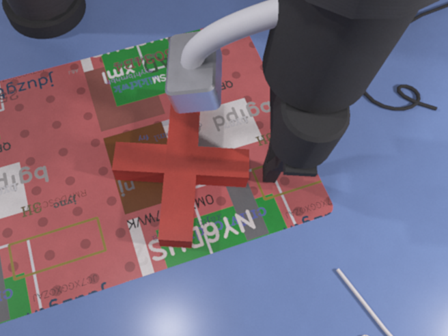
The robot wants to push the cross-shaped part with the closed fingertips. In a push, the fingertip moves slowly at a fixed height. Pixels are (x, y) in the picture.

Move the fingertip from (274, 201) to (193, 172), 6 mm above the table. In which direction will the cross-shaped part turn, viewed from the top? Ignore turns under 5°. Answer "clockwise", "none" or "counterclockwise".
counterclockwise
